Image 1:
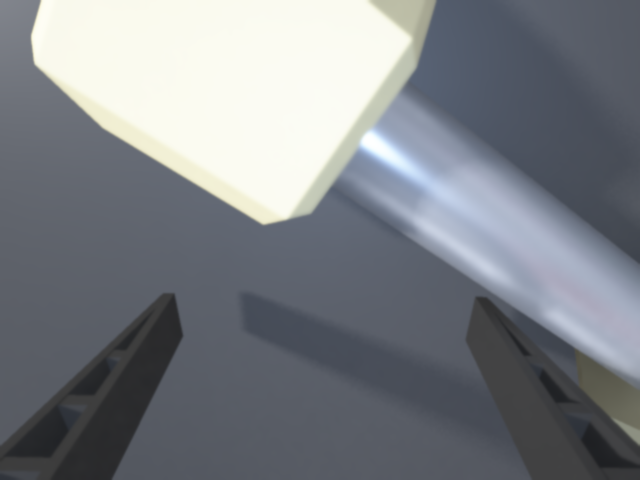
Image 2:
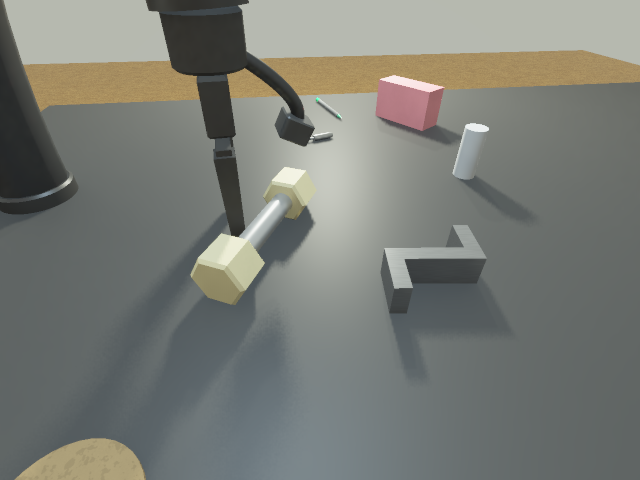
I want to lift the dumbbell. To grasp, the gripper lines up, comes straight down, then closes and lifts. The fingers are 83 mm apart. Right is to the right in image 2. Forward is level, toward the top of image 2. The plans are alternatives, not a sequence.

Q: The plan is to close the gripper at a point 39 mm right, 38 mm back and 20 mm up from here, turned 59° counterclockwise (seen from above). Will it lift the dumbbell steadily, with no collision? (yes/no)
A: no

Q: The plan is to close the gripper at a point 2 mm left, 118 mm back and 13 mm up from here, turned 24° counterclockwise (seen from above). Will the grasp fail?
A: Yes

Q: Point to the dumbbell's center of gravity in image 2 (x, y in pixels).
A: [263, 225]
